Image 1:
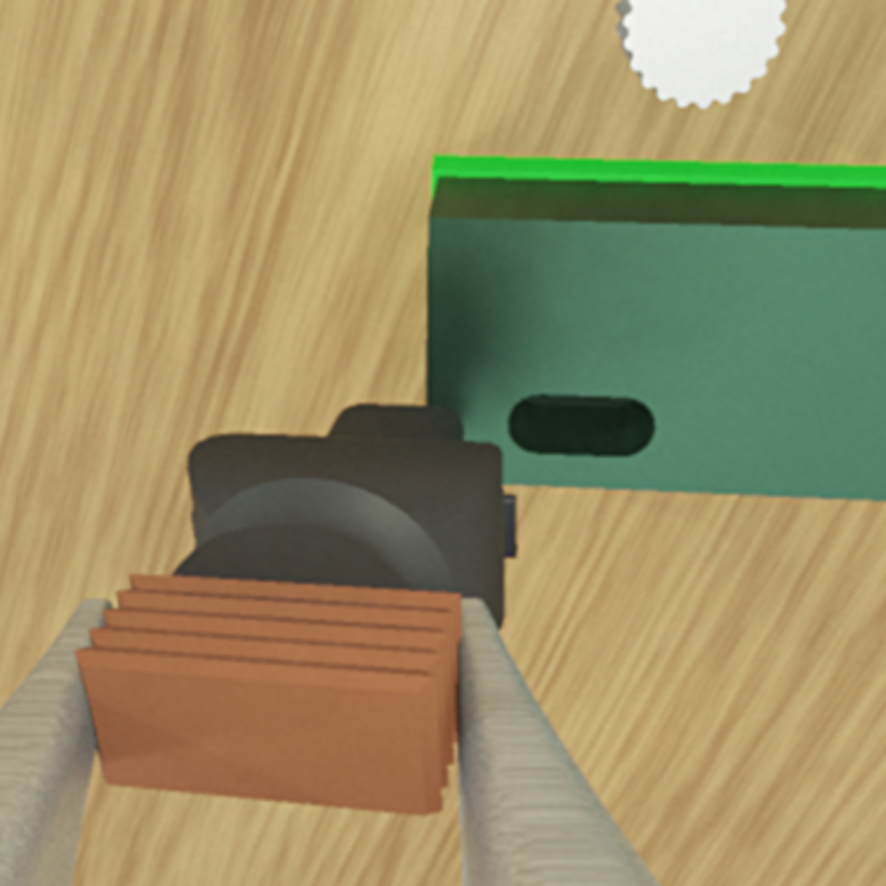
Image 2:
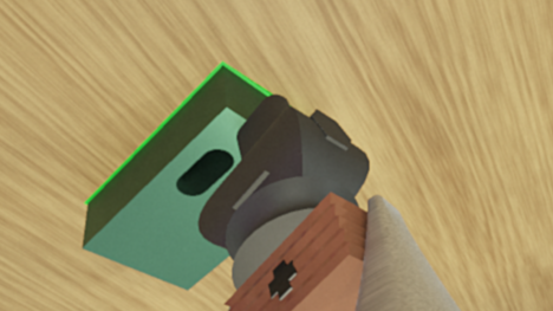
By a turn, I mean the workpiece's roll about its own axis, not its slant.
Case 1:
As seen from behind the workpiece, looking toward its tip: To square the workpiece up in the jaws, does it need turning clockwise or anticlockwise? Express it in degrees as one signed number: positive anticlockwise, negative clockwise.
-3
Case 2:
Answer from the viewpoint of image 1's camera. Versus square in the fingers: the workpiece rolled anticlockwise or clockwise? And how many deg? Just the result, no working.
anticlockwise, 3°
